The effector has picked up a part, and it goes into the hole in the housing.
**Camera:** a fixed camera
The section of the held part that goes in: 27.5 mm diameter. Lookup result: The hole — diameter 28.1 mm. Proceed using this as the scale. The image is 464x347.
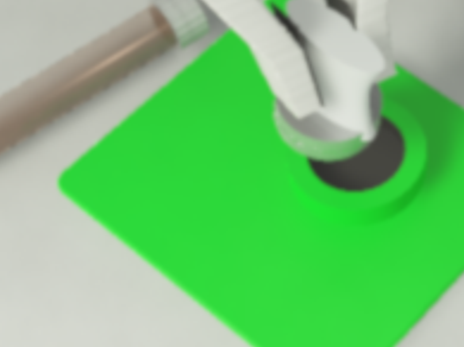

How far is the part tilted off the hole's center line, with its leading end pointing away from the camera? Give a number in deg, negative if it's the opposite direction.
1
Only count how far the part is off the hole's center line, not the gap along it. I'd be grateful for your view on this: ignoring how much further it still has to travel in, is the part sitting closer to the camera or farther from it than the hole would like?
closer
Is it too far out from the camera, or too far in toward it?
Too far in toward the camera, 2.8 mm.
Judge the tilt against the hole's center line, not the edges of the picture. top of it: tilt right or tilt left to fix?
left
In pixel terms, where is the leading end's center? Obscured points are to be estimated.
(327, 118)
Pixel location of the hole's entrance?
(356, 150)
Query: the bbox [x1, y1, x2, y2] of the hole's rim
[306, 109, 406, 192]
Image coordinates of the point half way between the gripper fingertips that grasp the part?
(333, 81)
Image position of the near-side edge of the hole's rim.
(361, 192)
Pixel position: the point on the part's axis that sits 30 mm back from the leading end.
(333, 48)
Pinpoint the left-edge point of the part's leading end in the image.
(277, 121)
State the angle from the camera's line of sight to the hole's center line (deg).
34 deg
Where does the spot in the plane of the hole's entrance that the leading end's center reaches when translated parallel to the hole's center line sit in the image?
(333, 161)
